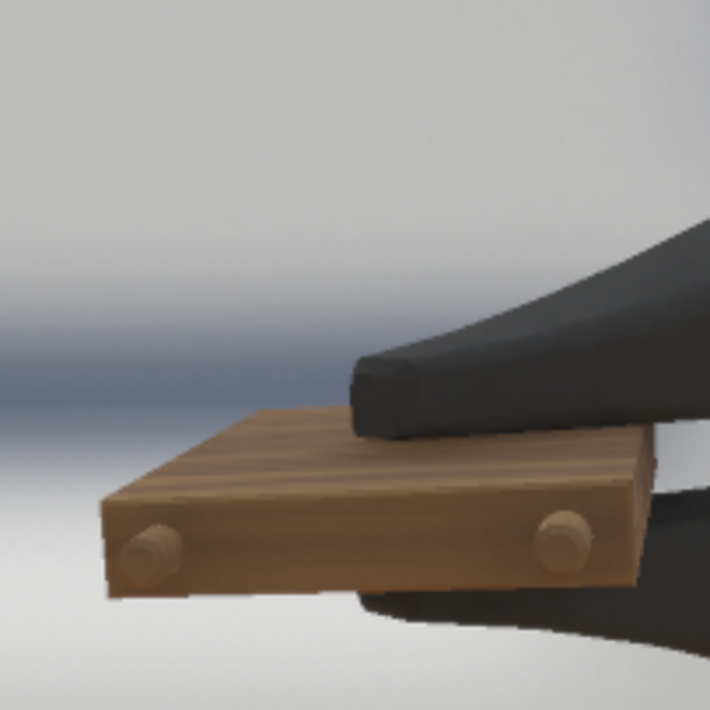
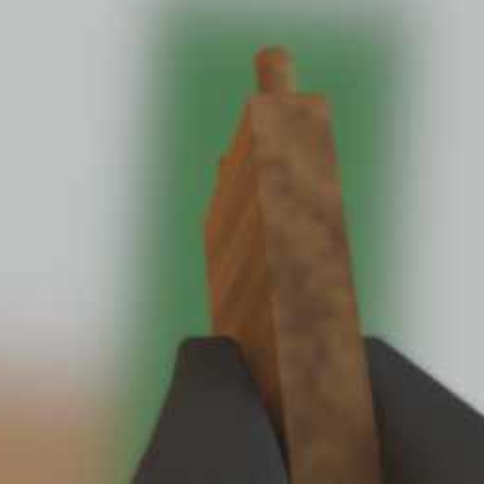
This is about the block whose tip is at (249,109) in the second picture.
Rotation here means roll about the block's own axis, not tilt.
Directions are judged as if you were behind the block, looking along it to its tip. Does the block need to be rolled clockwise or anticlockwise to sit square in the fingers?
Anticlockwise
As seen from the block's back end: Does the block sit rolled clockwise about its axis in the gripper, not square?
Yes
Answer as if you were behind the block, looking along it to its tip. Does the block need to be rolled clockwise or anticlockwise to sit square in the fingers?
Anticlockwise
